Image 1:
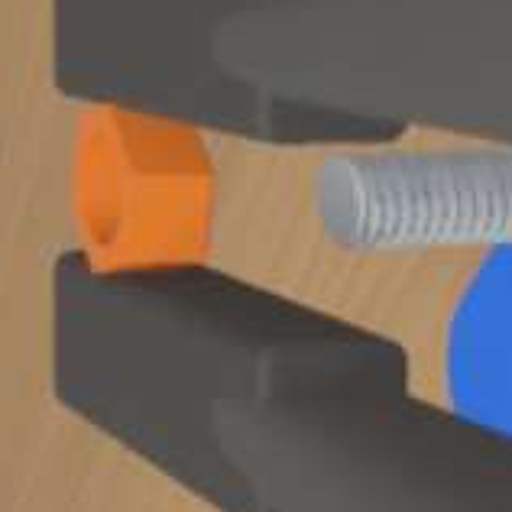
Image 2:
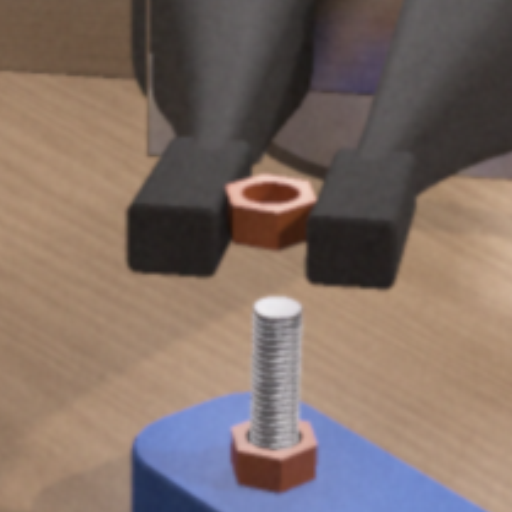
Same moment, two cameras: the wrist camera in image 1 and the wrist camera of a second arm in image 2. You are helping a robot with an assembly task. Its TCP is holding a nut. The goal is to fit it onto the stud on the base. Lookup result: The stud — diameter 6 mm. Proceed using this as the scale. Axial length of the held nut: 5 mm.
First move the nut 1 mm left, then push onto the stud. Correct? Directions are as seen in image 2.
Not yet. That move goes the wrong way. Move the nut 1 mm right. Then slide it straight on.

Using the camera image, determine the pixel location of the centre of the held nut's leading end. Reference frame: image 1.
[181, 188]

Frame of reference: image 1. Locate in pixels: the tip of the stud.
[337, 201]

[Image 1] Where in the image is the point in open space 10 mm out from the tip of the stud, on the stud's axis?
[179, 206]

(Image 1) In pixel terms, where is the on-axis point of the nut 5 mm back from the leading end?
[102, 189]

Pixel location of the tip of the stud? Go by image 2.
[277, 307]

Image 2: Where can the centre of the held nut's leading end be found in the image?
[270, 233]

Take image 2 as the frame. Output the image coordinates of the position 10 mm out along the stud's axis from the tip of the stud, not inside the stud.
[280, 230]

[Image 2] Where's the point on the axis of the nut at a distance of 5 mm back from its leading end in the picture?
[270, 193]

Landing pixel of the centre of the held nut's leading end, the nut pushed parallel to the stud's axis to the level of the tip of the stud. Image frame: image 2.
[268, 308]

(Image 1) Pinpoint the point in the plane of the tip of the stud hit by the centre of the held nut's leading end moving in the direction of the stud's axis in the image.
[333, 183]
